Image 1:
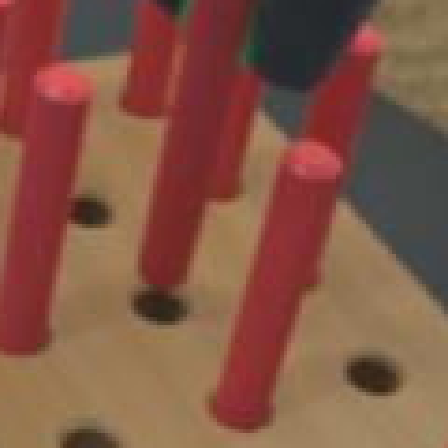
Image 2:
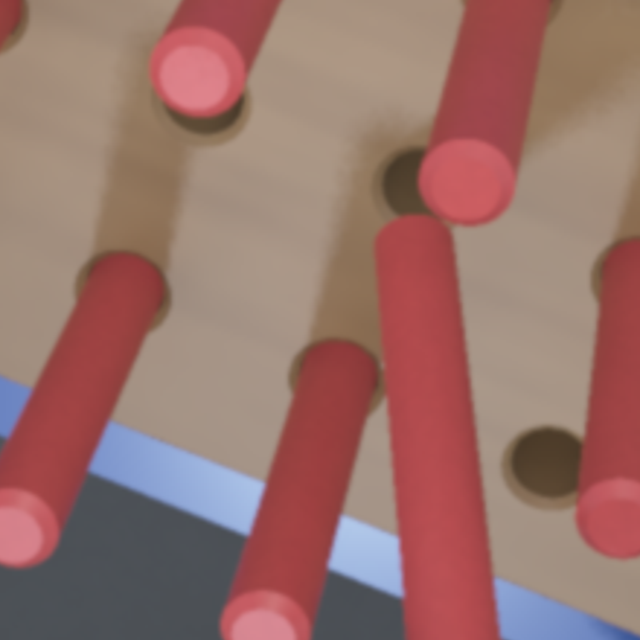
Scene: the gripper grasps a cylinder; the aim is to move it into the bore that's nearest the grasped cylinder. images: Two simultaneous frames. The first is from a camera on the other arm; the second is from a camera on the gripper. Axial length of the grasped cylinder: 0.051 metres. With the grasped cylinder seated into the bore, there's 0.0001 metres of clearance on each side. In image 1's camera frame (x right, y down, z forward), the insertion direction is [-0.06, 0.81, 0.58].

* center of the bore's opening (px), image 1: (159, 302)
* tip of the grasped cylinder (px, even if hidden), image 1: (161, 271)
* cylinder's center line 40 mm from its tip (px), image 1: (218, 31)
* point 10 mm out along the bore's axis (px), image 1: (178, 227)
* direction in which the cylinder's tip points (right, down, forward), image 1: [0.05, 0.56, 0.83]
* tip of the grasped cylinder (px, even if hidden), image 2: (413, 235)
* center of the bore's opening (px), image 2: (421, 191)
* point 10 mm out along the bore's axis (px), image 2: (404, 257)
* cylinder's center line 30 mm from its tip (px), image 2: (449, 593)
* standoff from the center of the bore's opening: 4.7 mm
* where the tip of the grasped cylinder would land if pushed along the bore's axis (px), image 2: (421, 205)
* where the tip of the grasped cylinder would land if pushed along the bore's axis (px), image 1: (153, 306)
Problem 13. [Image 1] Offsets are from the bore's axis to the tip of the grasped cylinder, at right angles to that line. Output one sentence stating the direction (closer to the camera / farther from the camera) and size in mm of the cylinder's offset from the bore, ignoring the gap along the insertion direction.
The cylinder is 0.9 mm closer to the camera.
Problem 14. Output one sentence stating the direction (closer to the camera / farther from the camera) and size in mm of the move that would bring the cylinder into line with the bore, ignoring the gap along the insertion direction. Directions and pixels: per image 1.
Move it 0.9 mm farther from the camera.
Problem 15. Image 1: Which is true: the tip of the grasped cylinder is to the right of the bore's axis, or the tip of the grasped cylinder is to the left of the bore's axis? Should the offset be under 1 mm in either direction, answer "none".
none
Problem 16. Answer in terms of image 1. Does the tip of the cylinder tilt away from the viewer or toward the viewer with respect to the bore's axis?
away
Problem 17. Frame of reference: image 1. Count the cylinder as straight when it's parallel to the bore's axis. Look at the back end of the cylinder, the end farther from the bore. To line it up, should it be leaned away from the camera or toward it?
Away
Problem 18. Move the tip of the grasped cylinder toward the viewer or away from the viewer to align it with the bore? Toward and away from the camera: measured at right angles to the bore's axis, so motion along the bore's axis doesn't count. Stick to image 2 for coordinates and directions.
toward
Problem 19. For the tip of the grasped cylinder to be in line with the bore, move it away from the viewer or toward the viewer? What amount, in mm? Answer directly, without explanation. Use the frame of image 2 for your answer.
toward, 1.0 mm
